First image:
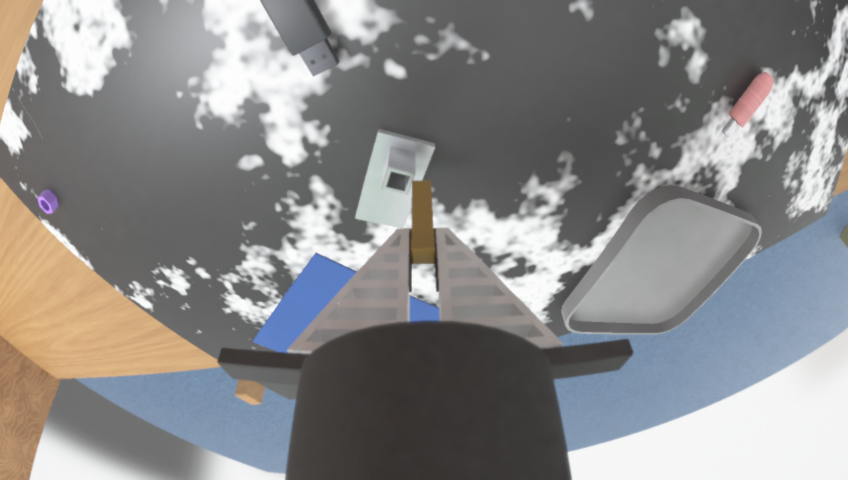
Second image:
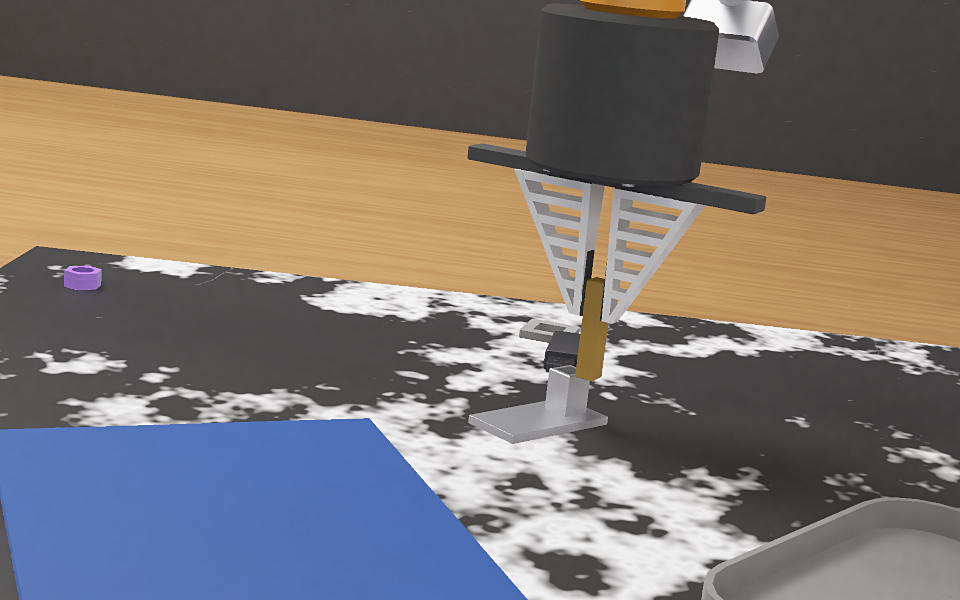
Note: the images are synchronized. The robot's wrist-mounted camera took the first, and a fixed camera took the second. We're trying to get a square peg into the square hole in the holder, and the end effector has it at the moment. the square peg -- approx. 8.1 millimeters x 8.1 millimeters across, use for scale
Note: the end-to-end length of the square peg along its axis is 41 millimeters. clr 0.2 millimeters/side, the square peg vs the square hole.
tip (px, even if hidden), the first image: (421, 187)
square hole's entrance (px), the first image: (397, 181)
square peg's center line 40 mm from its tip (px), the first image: (423, 255)
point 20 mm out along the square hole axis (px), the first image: (395, 211)
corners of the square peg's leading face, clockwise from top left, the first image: (413, 180), (429, 180), (430, 193), (413, 194)
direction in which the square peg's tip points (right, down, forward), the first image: [-0.02, -0.70, 0.71]
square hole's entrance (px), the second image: (570, 370)
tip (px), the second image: (588, 377)
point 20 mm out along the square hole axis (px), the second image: (575, 323)
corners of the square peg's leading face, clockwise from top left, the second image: (576, 377), (584, 373), (600, 377), (592, 381)
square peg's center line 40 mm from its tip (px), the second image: (600, 282)
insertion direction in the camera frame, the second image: [-0.10, 0.96, 0.24]
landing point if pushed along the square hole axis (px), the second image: (588, 377)
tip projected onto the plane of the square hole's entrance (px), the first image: (421, 187)
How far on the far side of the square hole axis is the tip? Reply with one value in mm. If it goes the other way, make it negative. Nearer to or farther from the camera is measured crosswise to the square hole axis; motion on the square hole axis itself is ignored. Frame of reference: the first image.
2.7
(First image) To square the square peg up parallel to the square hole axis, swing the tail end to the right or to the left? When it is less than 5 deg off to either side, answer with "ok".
ok
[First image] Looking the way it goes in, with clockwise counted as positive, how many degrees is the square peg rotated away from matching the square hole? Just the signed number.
-19
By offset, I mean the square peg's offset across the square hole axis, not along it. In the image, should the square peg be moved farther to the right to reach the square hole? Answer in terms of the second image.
No
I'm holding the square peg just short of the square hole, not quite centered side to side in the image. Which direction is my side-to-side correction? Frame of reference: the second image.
Leftward.
